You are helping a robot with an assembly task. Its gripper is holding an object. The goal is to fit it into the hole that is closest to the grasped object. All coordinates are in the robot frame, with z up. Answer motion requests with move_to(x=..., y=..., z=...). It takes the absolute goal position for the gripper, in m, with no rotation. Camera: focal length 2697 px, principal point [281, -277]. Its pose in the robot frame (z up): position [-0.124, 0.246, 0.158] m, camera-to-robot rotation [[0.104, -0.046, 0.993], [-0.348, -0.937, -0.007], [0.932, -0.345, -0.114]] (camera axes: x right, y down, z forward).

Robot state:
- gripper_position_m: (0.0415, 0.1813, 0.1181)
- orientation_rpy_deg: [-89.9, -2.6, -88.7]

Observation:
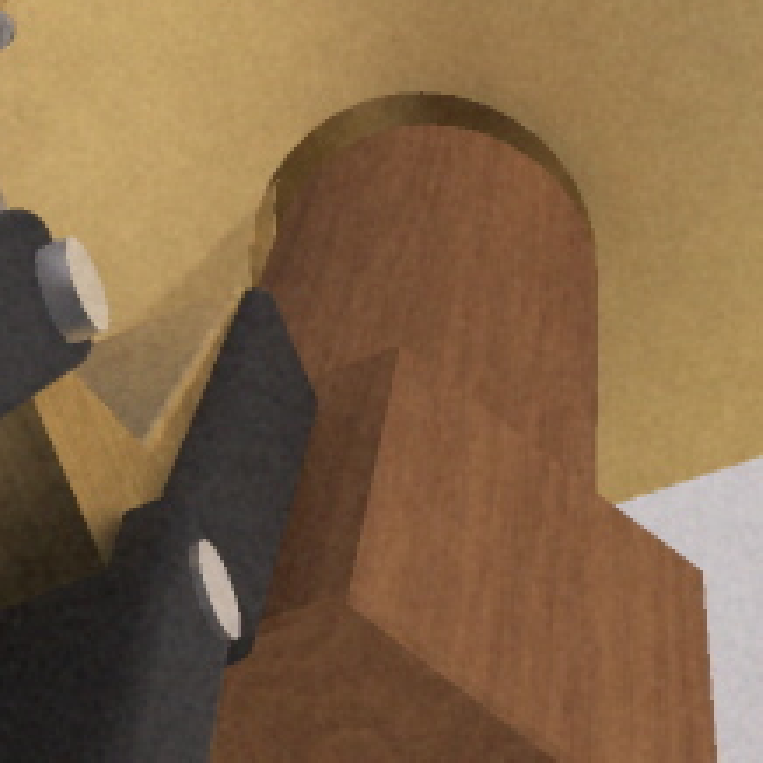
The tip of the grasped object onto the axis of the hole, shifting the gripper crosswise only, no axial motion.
move_to(x=0.0415, y=0.1813, z=0.1164)
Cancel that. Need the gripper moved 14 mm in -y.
move_to(x=0.0415, y=0.1673, z=0.1181)
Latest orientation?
[-89.9, -2.6, -88.7]
